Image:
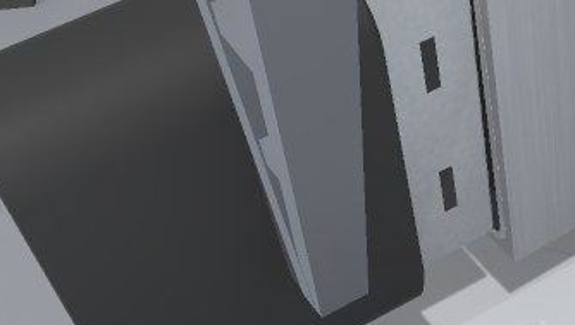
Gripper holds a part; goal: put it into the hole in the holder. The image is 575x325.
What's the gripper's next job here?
It's lined up and straight, so push it straight in.

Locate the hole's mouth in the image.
(462, 85)

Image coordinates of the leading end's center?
(461, 87)

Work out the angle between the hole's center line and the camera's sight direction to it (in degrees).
68°

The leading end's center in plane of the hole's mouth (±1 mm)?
yes

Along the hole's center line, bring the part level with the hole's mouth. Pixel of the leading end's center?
(463, 85)

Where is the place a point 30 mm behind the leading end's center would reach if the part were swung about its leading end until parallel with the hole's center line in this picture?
(161, 240)
